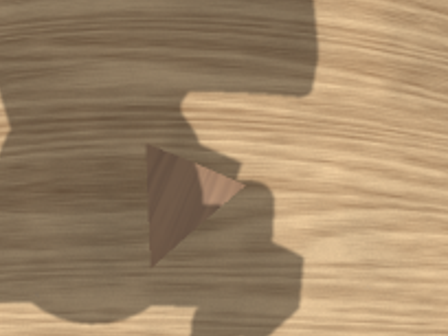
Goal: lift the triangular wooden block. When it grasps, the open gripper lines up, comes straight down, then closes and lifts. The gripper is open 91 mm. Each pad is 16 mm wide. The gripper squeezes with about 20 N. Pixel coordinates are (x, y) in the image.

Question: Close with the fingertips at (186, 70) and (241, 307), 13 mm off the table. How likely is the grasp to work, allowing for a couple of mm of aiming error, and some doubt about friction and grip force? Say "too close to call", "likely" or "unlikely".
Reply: too close to call
